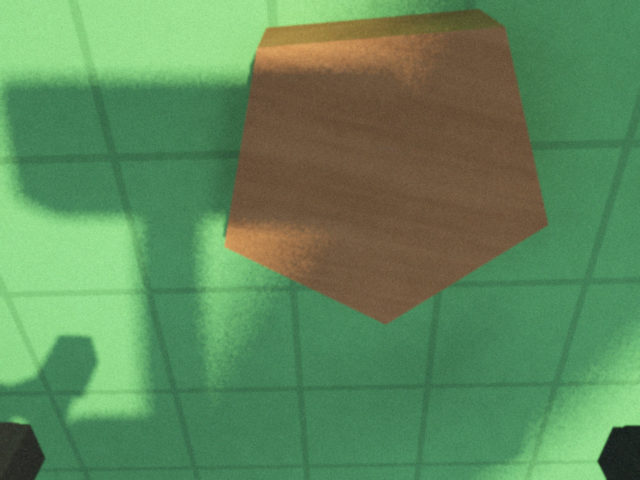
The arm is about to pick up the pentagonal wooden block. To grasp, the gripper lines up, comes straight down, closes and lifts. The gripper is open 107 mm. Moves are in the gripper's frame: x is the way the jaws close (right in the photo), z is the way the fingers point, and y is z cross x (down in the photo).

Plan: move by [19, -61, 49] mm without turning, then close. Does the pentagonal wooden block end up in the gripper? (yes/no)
yes
